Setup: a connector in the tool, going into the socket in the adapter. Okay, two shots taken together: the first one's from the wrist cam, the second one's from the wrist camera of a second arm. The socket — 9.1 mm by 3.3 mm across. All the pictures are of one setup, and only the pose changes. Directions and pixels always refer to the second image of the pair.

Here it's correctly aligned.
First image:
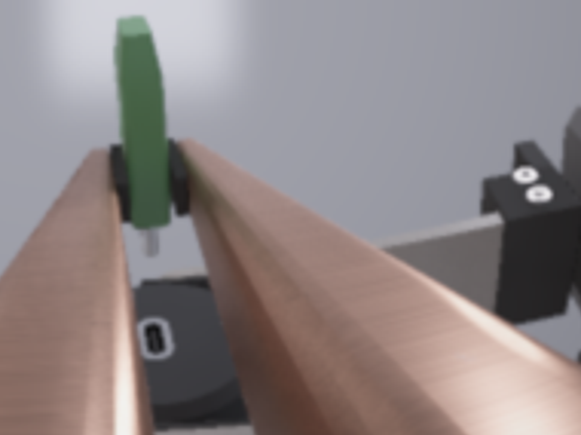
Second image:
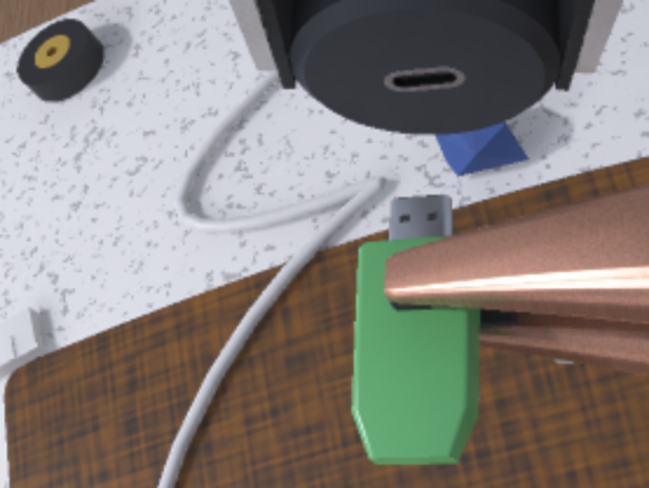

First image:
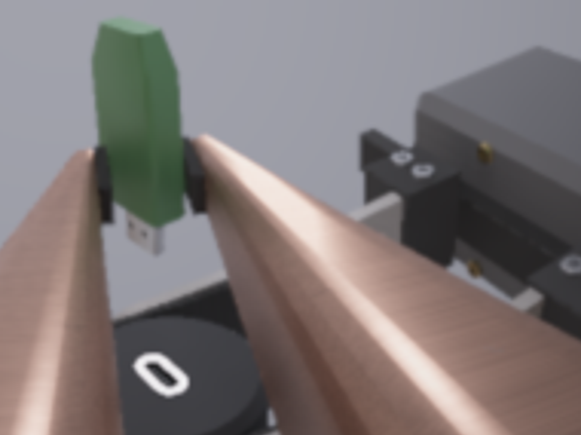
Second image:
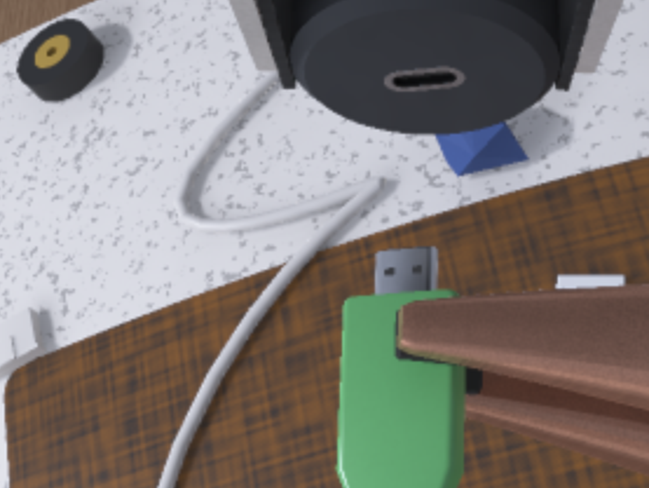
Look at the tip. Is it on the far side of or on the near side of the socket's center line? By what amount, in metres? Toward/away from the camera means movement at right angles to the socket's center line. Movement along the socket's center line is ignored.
far side, 0.0010 m
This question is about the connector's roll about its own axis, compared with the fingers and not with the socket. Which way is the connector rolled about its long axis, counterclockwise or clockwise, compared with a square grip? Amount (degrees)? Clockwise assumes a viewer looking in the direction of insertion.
counterclockwise, 29 degrees
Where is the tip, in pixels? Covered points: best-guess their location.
(406, 250)
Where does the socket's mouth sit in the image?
(424, 79)
